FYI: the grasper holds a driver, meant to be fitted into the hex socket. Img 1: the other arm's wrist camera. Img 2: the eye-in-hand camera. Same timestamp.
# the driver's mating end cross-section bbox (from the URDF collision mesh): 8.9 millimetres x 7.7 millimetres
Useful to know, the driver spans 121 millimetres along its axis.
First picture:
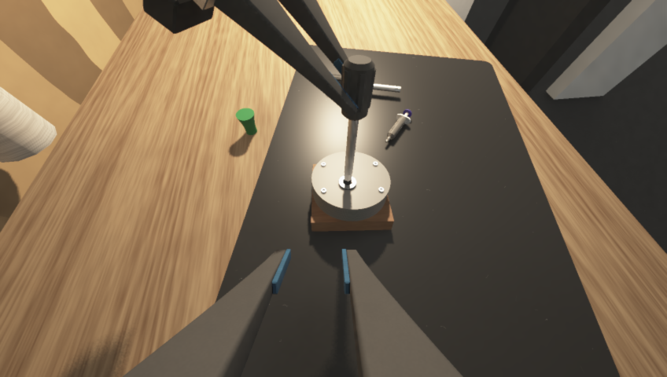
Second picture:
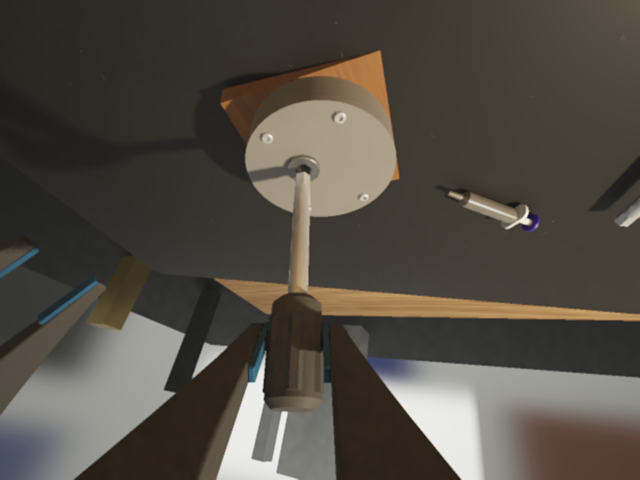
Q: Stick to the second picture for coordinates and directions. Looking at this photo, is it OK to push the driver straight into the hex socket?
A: Yes. It's lined up and straight, so guide it straight in.
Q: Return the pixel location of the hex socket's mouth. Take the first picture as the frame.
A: (347, 181)
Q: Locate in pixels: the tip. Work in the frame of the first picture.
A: (347, 178)
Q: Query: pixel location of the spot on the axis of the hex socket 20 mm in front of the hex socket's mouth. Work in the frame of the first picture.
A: (348, 168)
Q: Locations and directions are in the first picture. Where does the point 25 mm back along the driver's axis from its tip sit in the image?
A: (349, 161)
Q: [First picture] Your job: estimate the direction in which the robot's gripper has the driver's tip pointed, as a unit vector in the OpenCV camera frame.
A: [-0.02, 0.65, 0.76]
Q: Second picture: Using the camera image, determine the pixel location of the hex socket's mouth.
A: (303, 171)
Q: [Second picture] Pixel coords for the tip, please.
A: (302, 176)
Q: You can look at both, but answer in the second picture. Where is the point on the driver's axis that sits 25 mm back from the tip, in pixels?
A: (301, 209)
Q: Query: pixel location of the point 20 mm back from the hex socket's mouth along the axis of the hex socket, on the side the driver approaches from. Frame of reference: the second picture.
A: (302, 195)
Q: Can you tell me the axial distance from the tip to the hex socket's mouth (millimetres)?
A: 4.9 mm
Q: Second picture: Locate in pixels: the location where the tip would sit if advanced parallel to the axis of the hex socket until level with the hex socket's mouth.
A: (303, 171)
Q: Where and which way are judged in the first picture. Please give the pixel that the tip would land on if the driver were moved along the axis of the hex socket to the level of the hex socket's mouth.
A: (347, 181)
